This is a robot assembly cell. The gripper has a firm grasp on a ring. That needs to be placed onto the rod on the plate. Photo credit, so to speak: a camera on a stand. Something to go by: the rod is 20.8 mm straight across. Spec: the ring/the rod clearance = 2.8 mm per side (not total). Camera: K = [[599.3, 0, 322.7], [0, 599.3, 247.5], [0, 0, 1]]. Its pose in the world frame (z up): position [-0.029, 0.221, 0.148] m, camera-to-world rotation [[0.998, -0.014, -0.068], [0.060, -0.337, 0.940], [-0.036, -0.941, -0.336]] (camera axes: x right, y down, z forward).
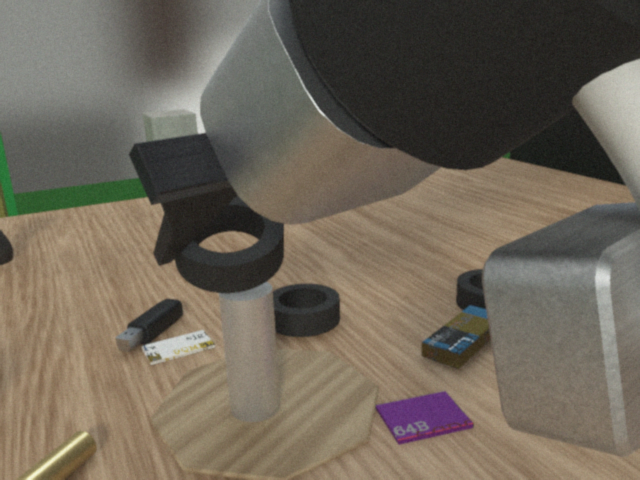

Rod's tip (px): (245, 289)
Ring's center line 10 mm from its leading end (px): (228, 234)
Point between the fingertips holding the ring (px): (215, 243)
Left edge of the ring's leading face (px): (175, 259)
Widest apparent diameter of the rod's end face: 54 px
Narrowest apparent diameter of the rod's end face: 21 px
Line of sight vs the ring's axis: 47°
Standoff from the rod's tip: 16.0 mm
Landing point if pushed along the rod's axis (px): (233, 294)

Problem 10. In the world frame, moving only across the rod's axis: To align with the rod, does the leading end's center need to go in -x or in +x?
+x

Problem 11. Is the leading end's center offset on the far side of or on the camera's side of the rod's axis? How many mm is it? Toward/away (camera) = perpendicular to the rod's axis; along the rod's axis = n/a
Camera's side, 3.3 mm

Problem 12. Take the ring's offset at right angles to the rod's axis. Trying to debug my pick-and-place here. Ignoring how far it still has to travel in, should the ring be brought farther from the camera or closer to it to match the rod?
Farther

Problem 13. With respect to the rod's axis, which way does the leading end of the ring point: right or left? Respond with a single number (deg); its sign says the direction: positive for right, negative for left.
0

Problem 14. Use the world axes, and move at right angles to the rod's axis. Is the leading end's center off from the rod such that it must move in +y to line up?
Yes

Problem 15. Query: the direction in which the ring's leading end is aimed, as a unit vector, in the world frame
[-0.10, 0.38, -0.92]

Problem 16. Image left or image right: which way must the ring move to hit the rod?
Image right

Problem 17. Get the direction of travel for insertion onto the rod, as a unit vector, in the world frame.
[0.00, 0.00, -1.00]

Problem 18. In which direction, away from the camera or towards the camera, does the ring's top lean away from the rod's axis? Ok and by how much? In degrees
Towards, 23°

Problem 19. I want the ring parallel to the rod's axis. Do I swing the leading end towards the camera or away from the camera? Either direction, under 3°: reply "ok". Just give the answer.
Towards
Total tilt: 23°
